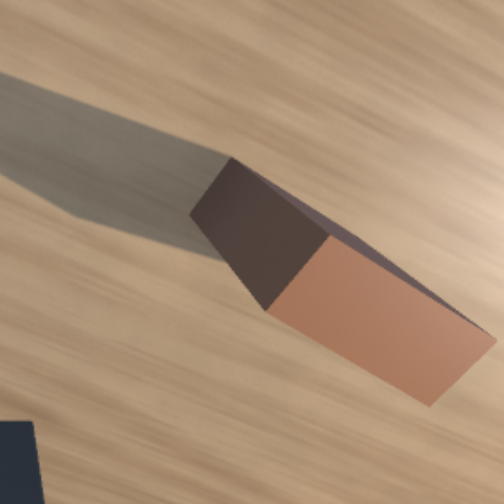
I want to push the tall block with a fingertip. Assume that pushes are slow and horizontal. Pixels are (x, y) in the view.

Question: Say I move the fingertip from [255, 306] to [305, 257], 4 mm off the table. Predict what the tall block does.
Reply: It slides, and turns counterclockwise by about 25° (seen from above).
